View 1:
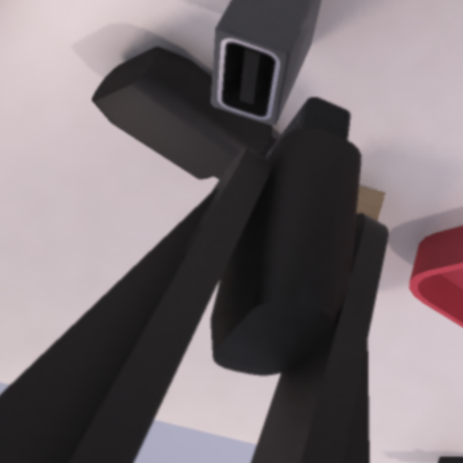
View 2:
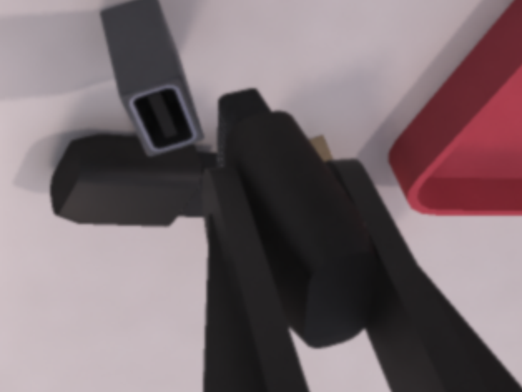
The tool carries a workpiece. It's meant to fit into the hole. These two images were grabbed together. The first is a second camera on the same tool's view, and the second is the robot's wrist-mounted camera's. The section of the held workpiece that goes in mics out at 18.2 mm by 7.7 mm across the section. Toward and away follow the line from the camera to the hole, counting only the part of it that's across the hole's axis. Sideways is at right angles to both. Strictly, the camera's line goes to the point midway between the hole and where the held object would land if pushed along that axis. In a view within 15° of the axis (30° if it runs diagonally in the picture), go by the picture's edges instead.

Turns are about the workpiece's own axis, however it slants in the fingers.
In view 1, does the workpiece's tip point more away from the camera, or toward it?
away

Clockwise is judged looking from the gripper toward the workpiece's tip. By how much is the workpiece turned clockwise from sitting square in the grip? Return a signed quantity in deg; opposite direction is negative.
-2.2

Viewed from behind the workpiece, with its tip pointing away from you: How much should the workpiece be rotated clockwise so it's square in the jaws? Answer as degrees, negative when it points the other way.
2.2

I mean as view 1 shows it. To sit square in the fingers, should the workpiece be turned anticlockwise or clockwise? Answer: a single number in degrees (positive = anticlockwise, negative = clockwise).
-2.2
